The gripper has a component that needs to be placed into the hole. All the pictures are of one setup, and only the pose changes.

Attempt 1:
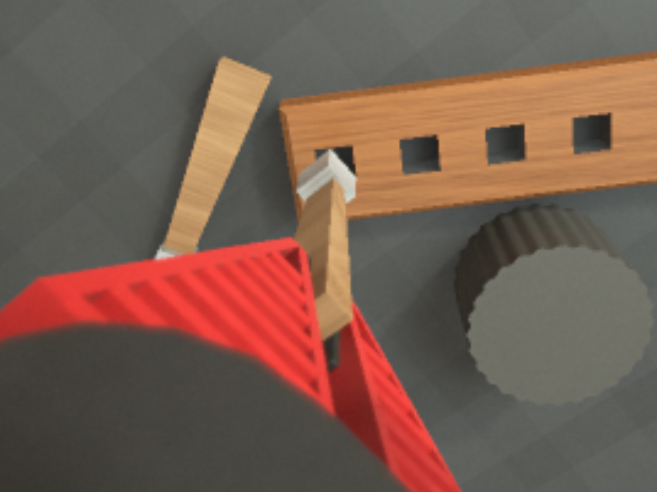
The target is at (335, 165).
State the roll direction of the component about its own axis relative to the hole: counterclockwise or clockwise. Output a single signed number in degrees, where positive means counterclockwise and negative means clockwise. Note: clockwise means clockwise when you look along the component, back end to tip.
33
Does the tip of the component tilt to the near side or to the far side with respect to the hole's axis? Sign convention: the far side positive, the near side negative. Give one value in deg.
-1
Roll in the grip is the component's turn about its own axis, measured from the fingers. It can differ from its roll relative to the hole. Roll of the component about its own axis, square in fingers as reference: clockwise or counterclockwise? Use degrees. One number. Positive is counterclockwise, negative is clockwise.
0
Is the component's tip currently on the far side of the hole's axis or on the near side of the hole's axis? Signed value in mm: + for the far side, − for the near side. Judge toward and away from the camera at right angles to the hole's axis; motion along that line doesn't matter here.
-2
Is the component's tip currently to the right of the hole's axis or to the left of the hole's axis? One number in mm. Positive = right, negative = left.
-2
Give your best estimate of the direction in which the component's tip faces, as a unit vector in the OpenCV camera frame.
[0.03, -0.36, 0.93]

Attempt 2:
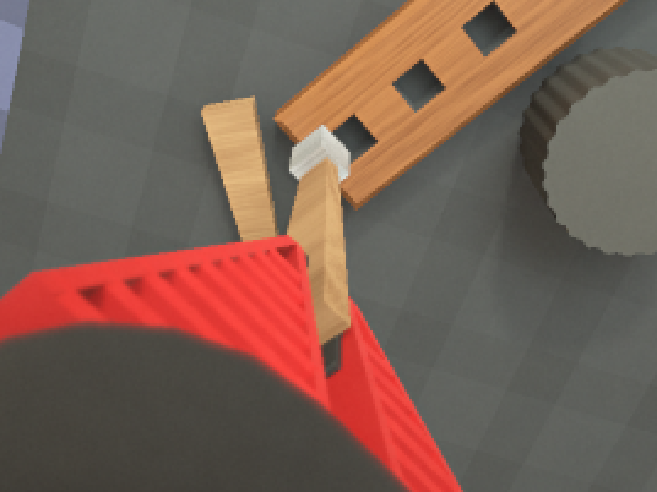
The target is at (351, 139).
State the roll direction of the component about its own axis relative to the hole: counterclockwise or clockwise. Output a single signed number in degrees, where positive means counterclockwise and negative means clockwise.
0
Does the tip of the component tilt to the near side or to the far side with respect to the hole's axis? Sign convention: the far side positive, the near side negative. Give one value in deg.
-8
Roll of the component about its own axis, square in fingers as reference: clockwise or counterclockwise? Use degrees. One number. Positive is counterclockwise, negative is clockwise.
0
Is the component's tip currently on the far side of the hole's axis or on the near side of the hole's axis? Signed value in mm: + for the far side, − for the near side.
-2
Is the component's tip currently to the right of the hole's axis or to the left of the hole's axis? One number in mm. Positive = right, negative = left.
-7
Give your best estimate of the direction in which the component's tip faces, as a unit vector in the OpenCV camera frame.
[0.01, -0.47, 0.88]

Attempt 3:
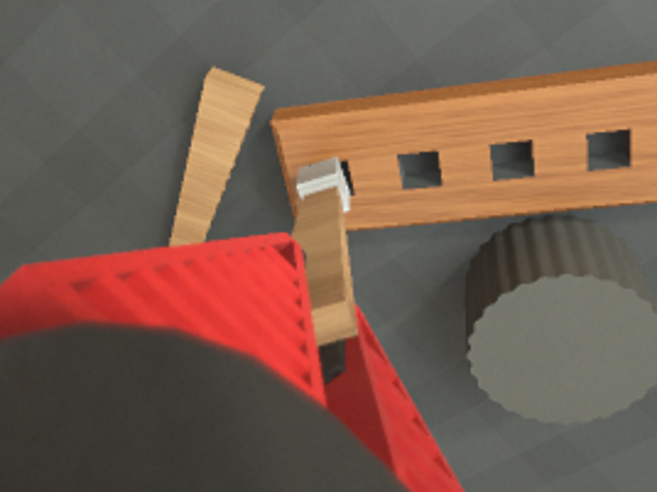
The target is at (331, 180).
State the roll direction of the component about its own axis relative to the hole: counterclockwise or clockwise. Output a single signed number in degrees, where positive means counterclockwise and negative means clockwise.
8
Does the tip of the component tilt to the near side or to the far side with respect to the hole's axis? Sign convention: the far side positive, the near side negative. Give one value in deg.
9
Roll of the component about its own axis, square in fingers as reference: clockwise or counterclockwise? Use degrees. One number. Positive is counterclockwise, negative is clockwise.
-22
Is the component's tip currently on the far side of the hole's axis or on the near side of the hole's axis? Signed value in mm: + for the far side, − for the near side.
-1
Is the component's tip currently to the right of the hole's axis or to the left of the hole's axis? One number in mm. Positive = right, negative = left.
-2
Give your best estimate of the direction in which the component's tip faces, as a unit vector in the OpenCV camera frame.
[0.01, -0.35, 0.94]

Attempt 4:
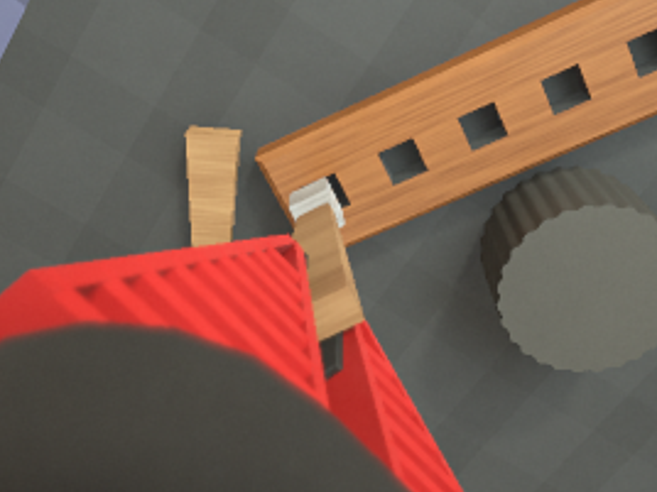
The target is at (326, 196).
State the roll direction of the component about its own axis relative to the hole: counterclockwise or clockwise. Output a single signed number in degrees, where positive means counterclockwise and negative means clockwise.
0
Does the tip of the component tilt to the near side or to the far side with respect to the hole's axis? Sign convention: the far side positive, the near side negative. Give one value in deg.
7
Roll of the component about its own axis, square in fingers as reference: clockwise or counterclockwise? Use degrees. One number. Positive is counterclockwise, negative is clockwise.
-15
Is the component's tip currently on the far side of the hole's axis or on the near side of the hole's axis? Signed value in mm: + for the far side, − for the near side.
-3
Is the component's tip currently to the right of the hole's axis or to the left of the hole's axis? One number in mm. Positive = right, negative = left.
-2
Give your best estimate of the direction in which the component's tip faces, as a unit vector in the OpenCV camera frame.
[-0.04, -0.25, 0.97]

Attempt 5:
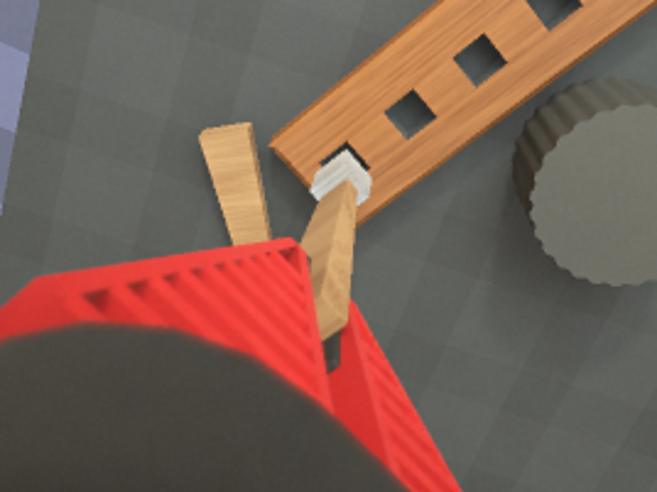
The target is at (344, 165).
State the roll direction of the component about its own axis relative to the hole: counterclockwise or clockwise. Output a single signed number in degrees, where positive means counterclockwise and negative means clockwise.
0
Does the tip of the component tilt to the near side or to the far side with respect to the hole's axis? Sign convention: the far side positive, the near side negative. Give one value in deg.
-1
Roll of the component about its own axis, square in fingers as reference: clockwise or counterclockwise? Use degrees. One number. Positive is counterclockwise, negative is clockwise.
0
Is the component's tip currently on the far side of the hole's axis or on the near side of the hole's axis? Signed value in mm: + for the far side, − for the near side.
-3
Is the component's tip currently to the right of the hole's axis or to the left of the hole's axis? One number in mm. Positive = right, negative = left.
0
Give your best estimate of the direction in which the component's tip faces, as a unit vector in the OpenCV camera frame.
[0.10, -0.37, 0.92]

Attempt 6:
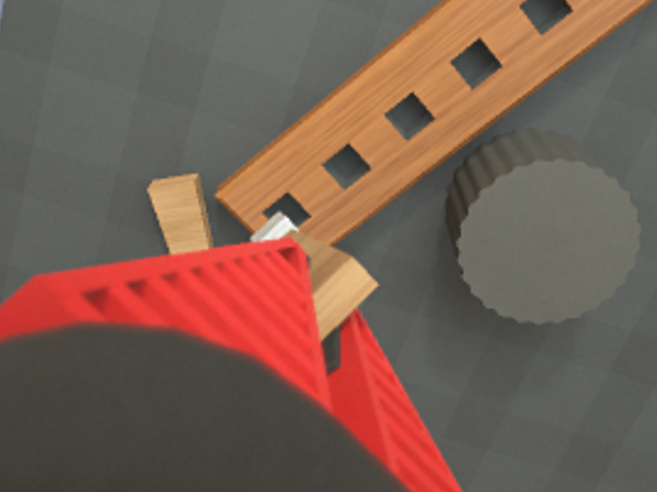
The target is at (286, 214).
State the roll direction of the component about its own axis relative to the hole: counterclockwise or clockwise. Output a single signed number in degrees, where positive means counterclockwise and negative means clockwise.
0
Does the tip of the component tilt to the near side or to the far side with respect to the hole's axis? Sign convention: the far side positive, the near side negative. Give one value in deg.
19
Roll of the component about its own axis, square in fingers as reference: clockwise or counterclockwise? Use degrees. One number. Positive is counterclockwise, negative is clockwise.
-1
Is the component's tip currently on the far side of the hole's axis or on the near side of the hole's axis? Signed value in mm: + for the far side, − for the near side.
-4
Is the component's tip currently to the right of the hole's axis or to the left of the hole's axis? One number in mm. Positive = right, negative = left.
-1
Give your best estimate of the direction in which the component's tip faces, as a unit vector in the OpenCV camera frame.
[-0.22, -0.06, 0.97]

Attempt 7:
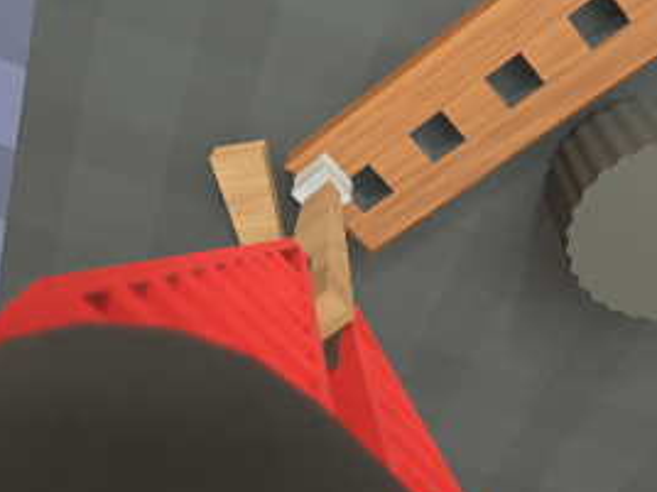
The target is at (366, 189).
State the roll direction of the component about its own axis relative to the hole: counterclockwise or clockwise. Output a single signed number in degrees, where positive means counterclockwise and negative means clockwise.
0
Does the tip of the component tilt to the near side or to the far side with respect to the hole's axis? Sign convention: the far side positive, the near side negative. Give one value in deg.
7
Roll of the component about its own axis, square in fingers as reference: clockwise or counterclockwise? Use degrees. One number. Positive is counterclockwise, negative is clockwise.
0
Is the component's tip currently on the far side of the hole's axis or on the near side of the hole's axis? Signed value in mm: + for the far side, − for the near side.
-2
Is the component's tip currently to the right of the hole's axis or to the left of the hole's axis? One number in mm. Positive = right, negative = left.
-11
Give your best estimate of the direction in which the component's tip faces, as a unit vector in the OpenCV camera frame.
[0.01, -0.35, 0.94]

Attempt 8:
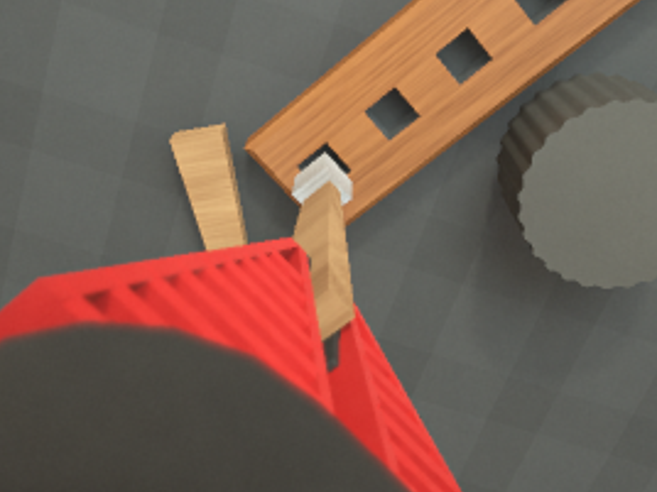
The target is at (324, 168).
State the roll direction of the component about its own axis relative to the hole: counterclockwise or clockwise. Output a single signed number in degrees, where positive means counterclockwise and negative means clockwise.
0
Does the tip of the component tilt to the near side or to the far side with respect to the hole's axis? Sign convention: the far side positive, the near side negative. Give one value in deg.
0
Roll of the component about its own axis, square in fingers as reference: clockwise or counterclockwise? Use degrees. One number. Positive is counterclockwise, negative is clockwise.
0
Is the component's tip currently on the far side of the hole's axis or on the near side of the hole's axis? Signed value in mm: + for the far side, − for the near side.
0
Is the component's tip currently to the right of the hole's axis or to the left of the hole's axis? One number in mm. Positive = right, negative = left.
0
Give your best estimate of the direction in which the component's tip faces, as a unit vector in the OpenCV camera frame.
[0.01, -0.35, 0.94]
